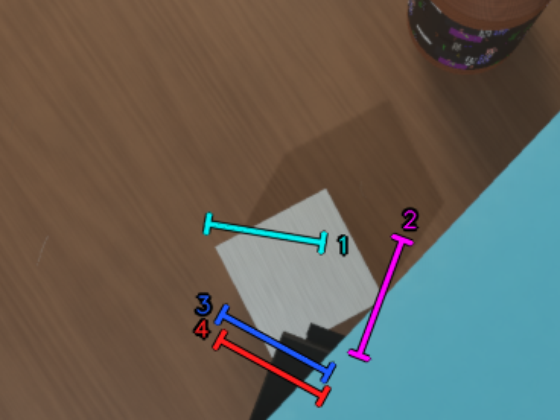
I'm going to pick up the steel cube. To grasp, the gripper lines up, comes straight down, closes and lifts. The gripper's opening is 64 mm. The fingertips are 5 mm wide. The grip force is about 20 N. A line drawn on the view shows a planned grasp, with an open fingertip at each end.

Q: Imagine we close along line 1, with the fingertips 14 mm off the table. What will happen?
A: A finger hits the steel cube on the way in.
